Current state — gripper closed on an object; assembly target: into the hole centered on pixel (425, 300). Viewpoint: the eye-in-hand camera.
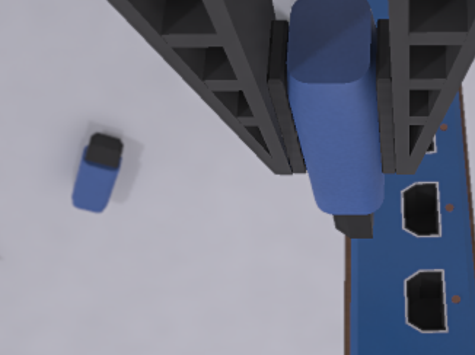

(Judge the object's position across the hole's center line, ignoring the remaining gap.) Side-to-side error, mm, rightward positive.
-14 mm
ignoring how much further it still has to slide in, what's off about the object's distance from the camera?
it's too far
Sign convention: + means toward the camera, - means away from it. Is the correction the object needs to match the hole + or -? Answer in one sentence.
The correction is +.
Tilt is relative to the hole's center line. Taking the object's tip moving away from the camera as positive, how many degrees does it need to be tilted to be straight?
-8°
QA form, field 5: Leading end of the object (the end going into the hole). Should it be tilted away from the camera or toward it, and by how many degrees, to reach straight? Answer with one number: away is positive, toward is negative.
-8°
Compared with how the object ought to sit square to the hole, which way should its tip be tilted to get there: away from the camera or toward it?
Toward it
